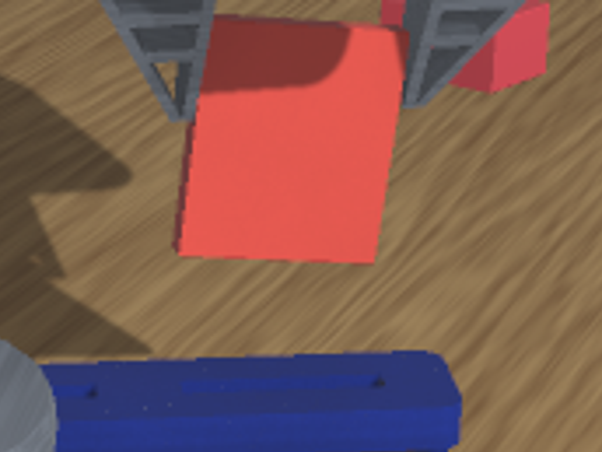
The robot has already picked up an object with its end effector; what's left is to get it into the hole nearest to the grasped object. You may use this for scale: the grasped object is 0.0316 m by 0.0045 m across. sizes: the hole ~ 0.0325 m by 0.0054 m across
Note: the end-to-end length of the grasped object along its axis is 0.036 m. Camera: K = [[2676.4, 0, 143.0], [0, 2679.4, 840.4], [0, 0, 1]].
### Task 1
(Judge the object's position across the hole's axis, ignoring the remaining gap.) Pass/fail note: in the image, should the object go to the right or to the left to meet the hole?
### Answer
To the right
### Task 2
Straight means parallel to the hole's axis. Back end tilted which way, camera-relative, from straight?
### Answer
Away from the camera.
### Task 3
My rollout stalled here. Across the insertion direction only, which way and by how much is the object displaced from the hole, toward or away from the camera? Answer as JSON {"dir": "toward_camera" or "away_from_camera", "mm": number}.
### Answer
{"dir": "toward_camera", "mm": 3.5}
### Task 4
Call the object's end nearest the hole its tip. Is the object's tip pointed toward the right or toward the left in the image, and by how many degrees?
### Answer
Toward the left, 7°
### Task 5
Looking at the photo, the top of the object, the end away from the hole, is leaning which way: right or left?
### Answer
right
